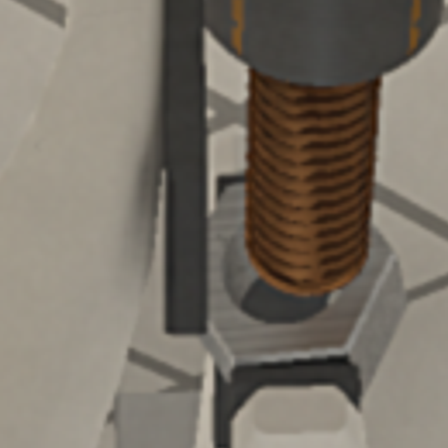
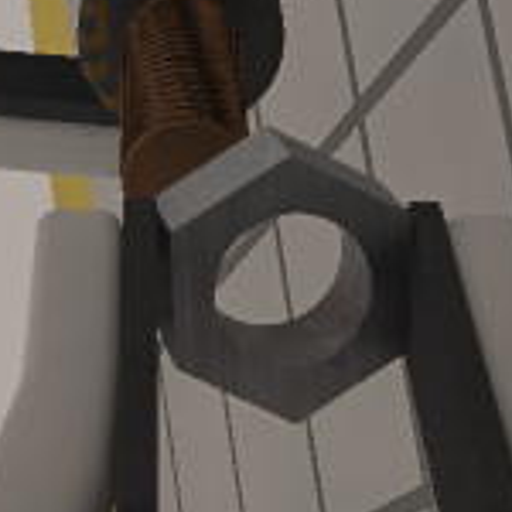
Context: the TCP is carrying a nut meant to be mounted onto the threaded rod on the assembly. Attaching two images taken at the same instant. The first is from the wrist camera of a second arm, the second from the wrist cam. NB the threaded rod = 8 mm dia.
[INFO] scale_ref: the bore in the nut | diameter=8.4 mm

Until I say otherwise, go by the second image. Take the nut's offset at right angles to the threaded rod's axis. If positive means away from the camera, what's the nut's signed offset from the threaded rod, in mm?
+1.2 mm
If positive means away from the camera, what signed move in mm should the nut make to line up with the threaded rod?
-1.2 mm
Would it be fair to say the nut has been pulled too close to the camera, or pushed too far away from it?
pushed
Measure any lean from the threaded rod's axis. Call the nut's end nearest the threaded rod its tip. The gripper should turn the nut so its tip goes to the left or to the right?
So the tip goes to the right.
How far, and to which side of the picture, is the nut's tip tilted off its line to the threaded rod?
9° to the left
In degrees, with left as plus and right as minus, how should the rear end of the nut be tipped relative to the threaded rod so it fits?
+9°
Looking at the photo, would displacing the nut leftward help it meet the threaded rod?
Yes
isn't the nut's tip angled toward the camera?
no
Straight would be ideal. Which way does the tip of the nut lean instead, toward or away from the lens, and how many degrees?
Away from the lens, 10°
